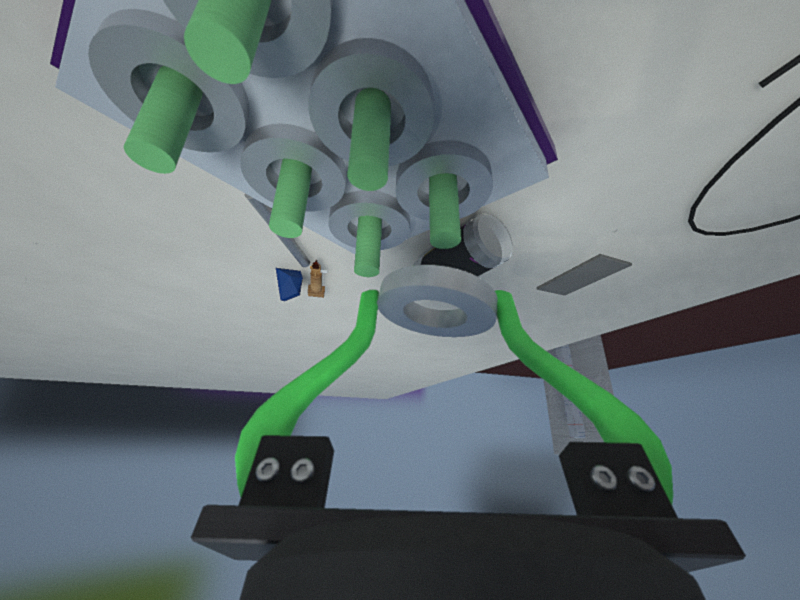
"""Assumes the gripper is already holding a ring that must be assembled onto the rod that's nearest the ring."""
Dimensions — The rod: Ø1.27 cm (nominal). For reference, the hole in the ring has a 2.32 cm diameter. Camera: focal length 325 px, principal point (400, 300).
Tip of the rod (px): (445, 240)
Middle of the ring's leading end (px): (437, 296)
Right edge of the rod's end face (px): (460, 239)
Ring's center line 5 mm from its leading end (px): (435, 308)
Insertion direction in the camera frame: [0.02, -0.92, 0.38]
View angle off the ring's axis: 62.8°

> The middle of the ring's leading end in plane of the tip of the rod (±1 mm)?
No
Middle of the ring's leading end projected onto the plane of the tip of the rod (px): (435, 234)
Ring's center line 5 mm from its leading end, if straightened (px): (437, 309)

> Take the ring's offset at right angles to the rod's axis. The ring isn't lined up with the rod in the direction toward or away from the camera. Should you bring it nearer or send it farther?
Farther

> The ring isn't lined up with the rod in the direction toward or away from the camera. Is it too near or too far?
Too near

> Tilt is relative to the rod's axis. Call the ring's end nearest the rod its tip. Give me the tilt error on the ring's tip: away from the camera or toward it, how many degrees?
Away from the camera, 4.5°

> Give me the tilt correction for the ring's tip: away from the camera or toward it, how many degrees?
Toward the camera, 4.5°

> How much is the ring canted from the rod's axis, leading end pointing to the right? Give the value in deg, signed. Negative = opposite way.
8.8

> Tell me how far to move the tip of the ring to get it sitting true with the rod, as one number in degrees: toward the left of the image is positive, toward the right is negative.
8.8°
